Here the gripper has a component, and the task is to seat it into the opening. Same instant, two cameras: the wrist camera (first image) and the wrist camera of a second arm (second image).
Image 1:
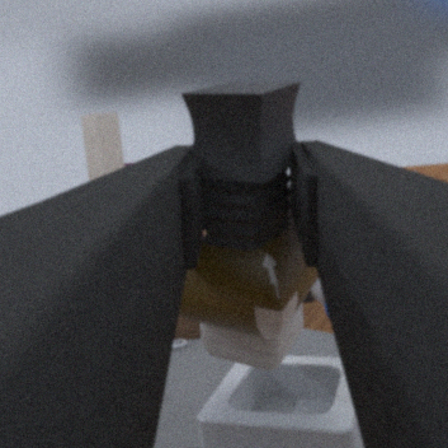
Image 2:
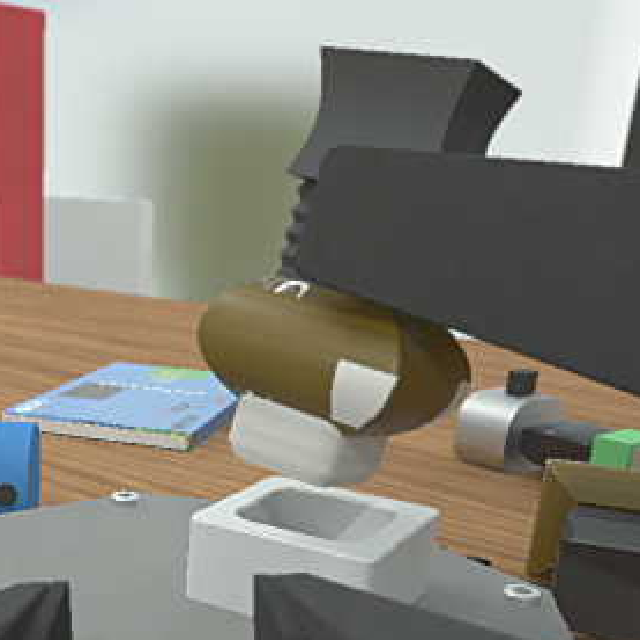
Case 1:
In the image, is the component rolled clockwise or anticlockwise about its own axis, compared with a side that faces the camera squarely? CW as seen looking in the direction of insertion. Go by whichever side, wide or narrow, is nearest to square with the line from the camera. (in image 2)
Clockwise

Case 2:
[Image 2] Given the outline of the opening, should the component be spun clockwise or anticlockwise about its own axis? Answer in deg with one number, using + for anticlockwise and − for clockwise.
7

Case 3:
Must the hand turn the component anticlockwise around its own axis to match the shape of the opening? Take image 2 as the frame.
Yes

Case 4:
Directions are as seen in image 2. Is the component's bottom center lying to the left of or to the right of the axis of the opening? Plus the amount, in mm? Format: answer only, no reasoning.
4 mm left

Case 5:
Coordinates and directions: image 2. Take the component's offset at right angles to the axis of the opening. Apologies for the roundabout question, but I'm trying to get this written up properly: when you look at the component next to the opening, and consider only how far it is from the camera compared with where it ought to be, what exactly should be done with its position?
Move it farther from the camera

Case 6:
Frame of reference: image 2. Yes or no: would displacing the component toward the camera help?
No

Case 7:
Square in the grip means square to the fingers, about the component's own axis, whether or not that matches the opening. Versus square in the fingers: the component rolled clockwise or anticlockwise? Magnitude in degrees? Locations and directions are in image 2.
24° clockwise

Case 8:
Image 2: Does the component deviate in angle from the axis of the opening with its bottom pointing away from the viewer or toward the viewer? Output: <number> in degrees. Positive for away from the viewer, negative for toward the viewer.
-4

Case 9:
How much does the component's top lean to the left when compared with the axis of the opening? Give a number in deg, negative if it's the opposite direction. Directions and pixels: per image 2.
-11
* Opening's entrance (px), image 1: (286, 386)
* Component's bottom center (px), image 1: (253, 343)
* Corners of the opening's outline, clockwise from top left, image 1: (253, 362), (342, 366), (328, 415), (224, 408)
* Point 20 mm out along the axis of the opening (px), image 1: (274, 295)
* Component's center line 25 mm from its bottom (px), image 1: (249, 237)
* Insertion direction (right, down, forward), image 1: [0.13, 0.99, -0.01]
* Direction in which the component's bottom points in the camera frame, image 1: [0.05, 0.98, 0.17]
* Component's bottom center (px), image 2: (299, 468)
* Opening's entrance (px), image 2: (317, 512)
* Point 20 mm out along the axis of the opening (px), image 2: (330, 391)
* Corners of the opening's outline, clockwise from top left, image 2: (228, 514), (286, 485), (403, 510), (353, 544)
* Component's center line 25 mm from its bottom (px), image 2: (348, 308)
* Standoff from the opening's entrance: 9 mm
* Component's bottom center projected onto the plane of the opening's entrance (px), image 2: (293, 521)
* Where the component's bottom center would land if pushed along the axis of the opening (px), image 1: (258, 382)
